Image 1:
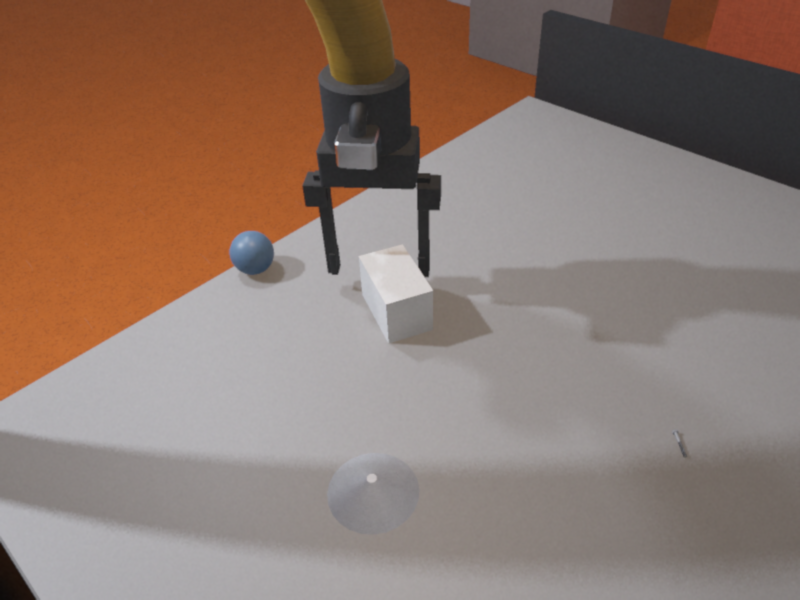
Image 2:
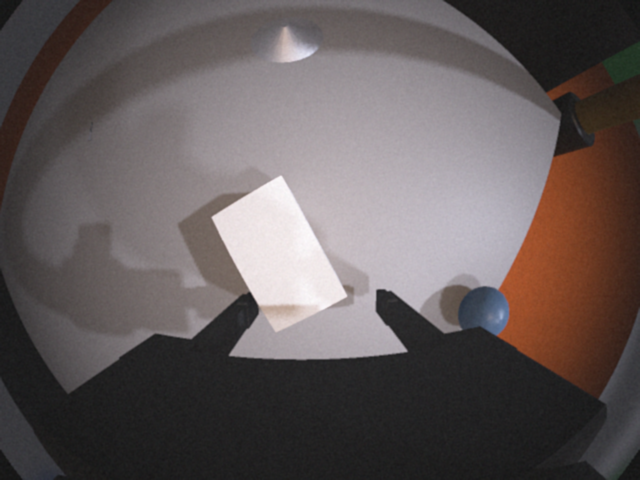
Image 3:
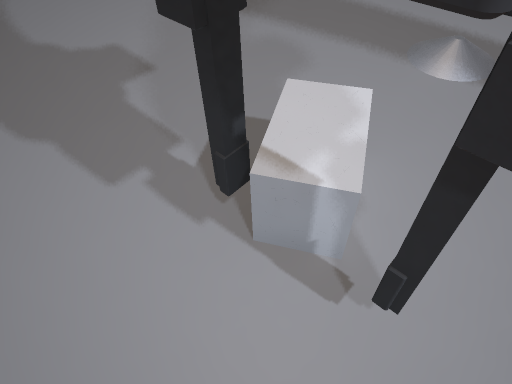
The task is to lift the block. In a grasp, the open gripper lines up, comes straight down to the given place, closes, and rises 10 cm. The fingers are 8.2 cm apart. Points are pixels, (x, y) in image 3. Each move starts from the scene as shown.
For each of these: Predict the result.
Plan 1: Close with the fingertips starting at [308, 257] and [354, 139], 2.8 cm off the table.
A finger hits the block on the way in.
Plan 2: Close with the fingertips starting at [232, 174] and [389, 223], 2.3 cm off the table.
It's held firmly, and lifts cleanly.
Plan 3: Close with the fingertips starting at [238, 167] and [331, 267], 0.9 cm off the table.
It slips out as the fingers close.
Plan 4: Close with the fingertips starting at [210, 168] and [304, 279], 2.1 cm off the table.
A finger catches its edge, and pushes it aside.
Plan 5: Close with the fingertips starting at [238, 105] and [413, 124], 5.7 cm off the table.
The fingers miss it, and close on air.
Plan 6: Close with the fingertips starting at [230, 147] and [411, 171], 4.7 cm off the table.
It's held firmly, and lifts cleanly.
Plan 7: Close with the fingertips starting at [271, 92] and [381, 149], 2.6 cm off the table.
It slips out as the fingers close.
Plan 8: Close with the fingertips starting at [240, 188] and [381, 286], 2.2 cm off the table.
It slips out as the fingers close.
